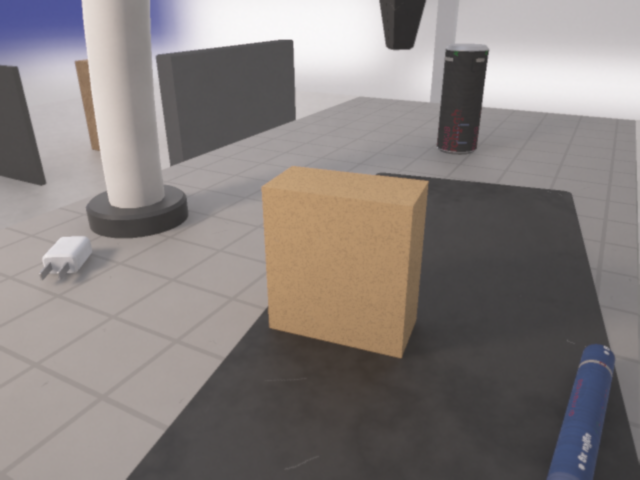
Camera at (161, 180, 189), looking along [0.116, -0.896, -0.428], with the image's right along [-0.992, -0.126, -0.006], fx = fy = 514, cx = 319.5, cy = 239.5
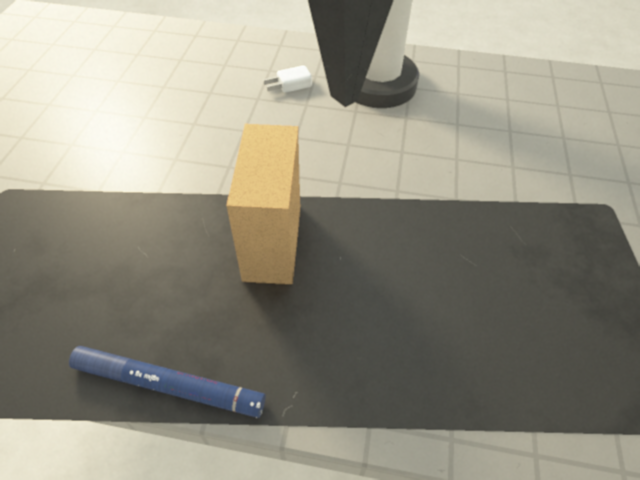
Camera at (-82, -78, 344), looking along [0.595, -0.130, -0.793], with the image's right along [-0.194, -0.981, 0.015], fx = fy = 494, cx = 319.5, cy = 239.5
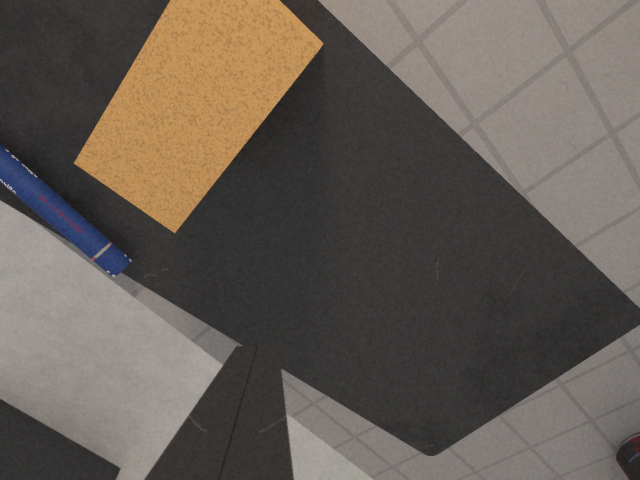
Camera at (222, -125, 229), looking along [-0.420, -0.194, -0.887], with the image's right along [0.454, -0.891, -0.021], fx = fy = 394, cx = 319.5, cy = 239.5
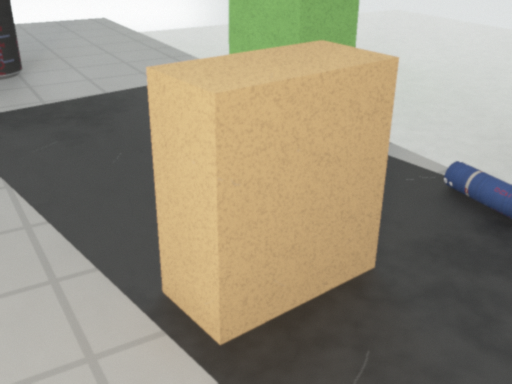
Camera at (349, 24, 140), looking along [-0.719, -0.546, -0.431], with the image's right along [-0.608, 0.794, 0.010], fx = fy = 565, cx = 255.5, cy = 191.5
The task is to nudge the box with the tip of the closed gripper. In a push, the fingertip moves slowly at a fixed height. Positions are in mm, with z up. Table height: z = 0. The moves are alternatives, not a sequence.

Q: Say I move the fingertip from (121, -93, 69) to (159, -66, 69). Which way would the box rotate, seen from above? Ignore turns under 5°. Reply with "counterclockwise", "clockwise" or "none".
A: clockwise

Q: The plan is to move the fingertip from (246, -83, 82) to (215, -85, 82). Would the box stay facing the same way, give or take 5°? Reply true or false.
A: true

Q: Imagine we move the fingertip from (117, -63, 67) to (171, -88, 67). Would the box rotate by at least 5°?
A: No.

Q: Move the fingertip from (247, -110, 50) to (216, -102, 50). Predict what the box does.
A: It slides along with almost no turn.
